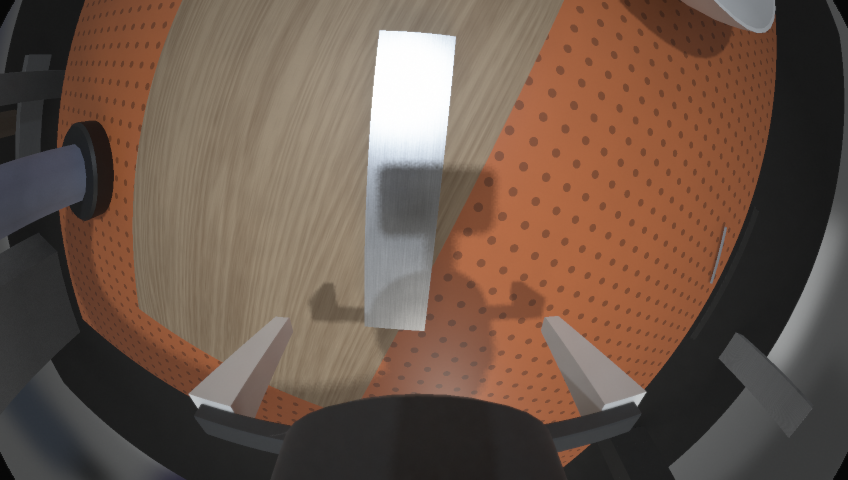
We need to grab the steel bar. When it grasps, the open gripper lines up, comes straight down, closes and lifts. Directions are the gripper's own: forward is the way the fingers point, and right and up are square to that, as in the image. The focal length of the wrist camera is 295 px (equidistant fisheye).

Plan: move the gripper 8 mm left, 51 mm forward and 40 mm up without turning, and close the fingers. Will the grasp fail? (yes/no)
yes

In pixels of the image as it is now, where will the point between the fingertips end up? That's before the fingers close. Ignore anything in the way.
[400, 197]
